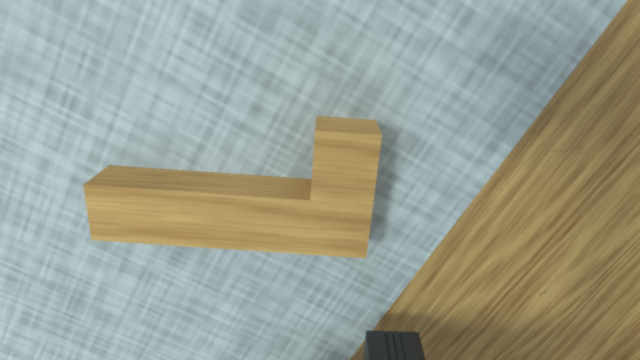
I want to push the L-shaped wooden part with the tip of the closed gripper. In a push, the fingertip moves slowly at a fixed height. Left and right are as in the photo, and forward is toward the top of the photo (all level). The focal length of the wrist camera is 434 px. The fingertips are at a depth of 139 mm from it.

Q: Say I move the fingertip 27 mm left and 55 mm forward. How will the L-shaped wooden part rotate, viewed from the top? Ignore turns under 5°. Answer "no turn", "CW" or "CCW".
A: CCW

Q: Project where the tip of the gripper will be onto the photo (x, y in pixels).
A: (303, 195)

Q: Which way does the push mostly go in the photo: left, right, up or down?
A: up

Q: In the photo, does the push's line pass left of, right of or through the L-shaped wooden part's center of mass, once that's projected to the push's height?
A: Right of it
